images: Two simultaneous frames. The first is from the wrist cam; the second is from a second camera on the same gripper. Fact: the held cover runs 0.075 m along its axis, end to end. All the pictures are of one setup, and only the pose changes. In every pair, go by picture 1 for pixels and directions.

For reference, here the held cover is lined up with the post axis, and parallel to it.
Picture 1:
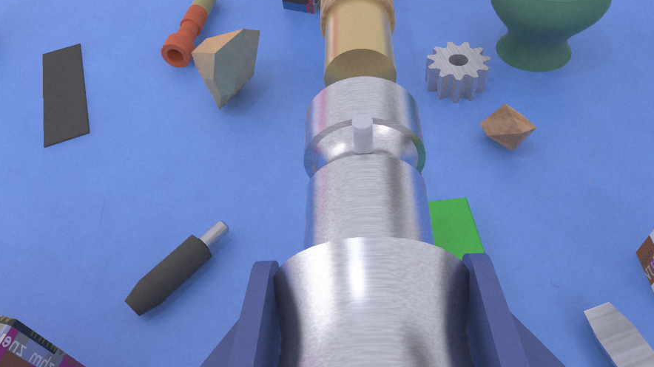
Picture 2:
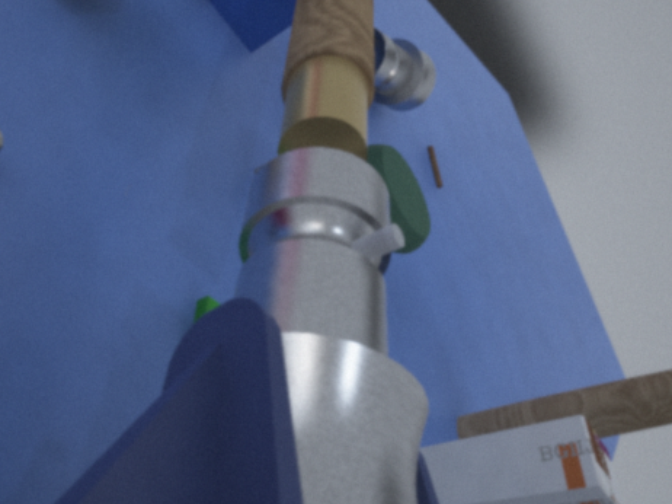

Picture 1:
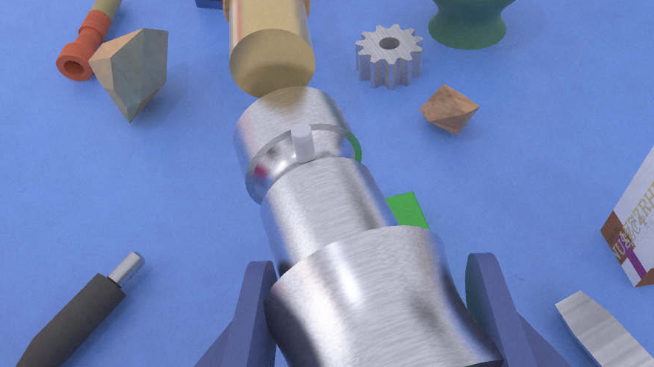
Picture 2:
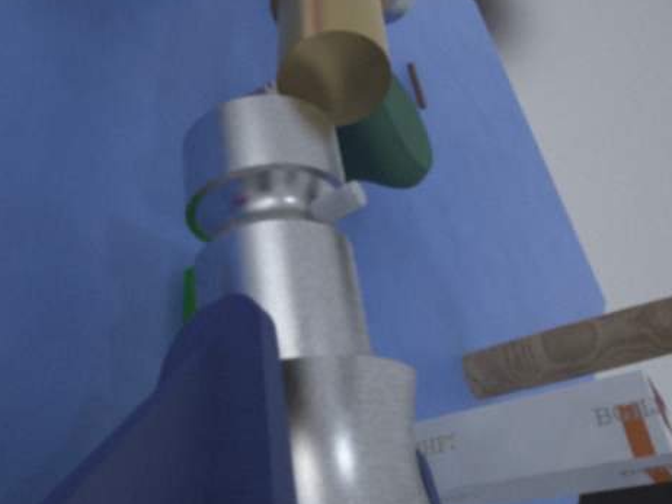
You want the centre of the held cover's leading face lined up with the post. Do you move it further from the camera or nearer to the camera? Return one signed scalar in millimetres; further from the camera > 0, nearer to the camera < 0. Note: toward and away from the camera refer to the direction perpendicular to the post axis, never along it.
-17.6

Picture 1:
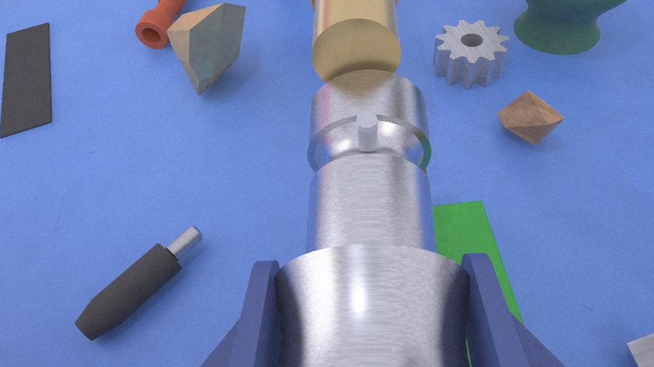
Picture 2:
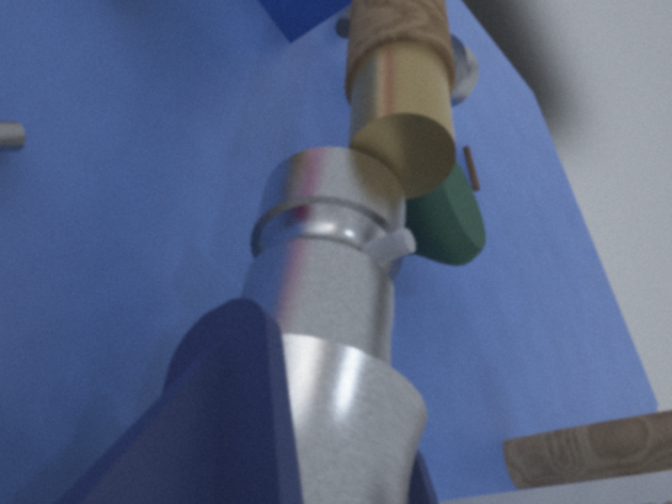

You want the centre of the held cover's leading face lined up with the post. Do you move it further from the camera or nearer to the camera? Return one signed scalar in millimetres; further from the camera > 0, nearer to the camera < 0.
-17.1
